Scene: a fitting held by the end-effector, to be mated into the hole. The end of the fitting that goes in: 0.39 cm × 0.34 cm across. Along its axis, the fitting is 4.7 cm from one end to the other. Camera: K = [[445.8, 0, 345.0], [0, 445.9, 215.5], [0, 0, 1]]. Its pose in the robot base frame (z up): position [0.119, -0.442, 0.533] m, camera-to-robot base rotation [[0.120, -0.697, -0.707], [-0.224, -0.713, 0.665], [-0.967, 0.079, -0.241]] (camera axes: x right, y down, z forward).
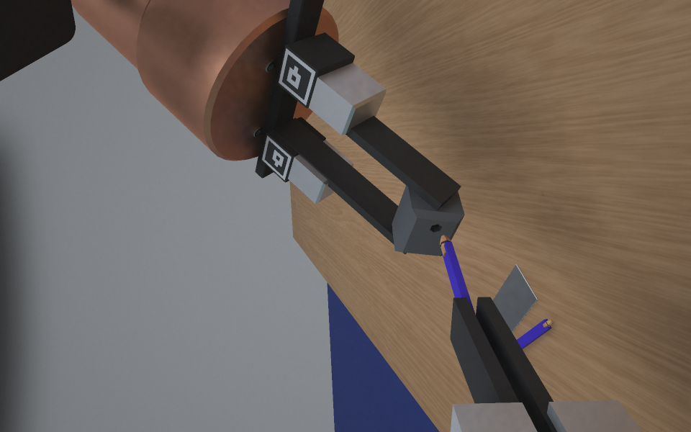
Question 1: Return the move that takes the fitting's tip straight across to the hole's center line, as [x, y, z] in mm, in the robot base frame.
[-1.1, 0.3, 1.5]
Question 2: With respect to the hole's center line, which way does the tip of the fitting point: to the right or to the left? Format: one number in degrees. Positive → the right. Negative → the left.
-3
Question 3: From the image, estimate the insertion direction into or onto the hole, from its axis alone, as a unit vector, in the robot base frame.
[0.00, 0.98, -0.21]
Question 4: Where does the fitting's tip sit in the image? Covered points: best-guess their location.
[443, 236]
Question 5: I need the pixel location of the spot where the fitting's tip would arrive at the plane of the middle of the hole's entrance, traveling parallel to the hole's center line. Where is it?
[441, 226]
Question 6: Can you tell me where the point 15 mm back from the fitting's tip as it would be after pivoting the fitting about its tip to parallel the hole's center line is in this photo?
[451, 271]
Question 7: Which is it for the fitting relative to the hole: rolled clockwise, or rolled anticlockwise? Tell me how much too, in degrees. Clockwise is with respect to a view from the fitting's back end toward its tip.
Hard to tell from this view: somewhere between 12° clockwise and 20° anticlockwise. A closer look or another angle would help.
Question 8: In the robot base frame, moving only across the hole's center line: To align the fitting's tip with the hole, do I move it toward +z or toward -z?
+z
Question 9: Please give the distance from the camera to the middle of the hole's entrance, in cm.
16.2 cm
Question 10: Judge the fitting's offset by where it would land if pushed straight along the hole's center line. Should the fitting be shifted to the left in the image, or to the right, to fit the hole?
It should be shifted to the left.
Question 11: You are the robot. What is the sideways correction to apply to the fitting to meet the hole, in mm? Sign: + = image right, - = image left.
-2 mm
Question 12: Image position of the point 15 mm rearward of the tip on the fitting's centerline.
[454, 271]
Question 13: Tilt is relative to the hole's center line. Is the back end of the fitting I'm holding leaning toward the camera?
No.
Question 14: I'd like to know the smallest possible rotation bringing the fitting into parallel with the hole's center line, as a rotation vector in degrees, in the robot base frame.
[-4, 0, 1]
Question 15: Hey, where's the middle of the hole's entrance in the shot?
[436, 228]
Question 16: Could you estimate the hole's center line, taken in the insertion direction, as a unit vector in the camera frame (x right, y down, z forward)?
[-0.02, -0.71, 0.70]
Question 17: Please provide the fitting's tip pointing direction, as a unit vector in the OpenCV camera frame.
[-0.09, -0.73, 0.67]
